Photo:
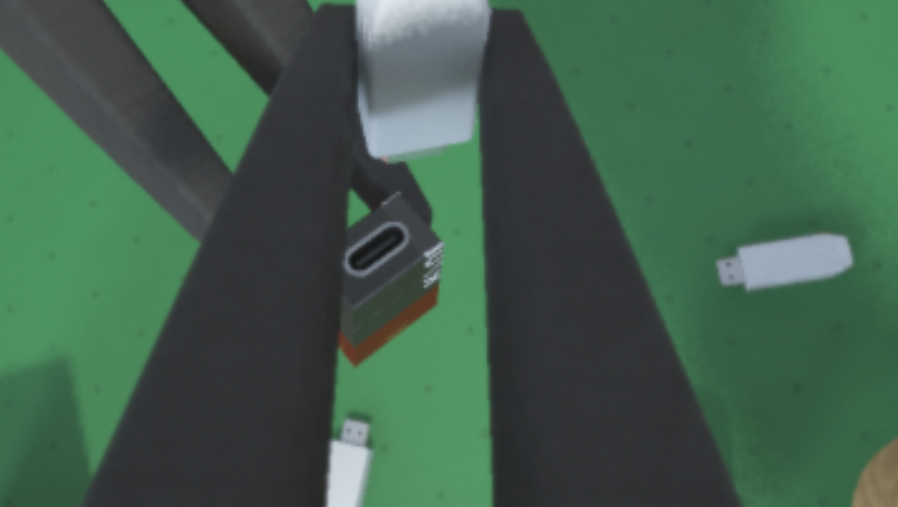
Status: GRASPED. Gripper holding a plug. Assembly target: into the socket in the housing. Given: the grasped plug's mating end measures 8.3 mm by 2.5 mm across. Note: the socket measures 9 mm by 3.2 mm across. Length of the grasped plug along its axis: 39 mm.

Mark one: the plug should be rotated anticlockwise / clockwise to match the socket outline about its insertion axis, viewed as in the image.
anticlockwise
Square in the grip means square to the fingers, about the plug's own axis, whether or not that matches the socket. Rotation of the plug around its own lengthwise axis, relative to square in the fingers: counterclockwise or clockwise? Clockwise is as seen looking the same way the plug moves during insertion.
counterclockwise
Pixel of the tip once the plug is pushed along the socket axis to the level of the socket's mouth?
(408, 243)
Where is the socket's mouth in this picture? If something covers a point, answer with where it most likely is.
(376, 248)
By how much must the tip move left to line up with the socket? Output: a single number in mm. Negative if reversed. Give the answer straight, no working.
4.4
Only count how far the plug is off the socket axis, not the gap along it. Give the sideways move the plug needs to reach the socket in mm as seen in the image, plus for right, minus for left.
-4.4 mm
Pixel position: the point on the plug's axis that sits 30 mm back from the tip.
(421, 9)
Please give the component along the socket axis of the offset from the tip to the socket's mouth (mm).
27.5 mm
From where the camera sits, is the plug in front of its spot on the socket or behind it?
behind
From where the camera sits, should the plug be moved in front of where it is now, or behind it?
in front
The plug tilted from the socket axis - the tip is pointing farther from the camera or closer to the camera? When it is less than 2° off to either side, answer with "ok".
ok
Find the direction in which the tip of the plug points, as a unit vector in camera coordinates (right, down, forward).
[-0.04, 0.56, 0.83]
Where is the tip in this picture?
(413, 150)
